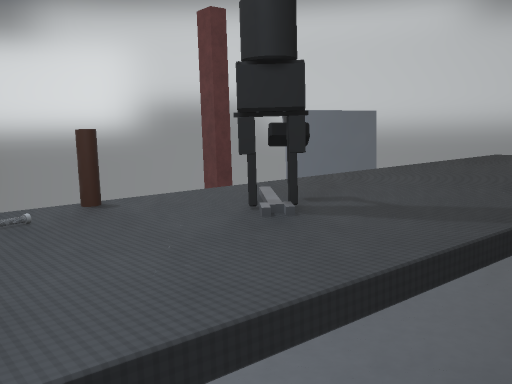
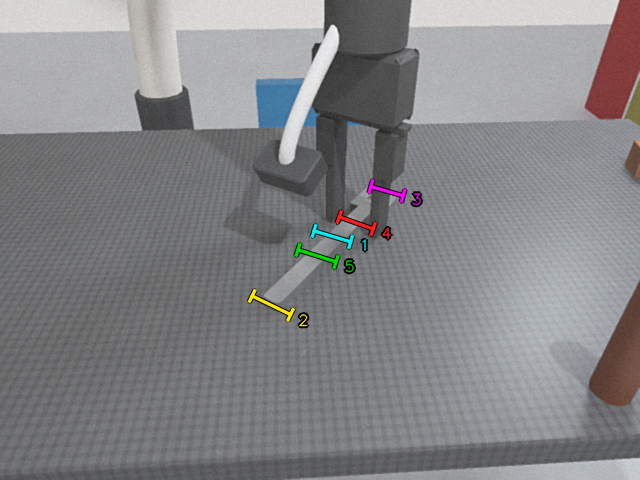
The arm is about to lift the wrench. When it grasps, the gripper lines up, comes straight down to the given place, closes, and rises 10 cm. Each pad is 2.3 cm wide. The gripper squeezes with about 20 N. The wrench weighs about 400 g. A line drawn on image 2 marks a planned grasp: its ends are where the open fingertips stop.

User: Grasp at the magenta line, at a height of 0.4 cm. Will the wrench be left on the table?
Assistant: Yes
